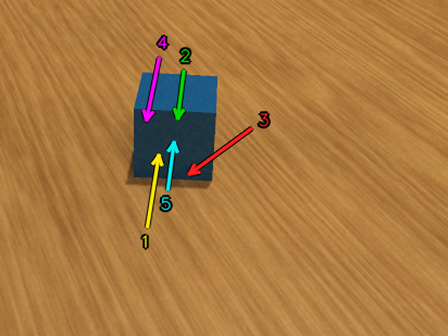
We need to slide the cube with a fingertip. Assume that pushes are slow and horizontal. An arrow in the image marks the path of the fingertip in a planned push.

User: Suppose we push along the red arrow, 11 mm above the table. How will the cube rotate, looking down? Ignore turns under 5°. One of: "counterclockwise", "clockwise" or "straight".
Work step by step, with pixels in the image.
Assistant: The push goes from [251, 128] to [189, 173].
In the image, it goes mostly left.
The center of mass is at [176, 125]. Projected to the push's height, it's at [176, 134].
The push's line passes below the center of mass.
Pushing left, below the center of mass, turns it clockwise.
Answer: clockwise
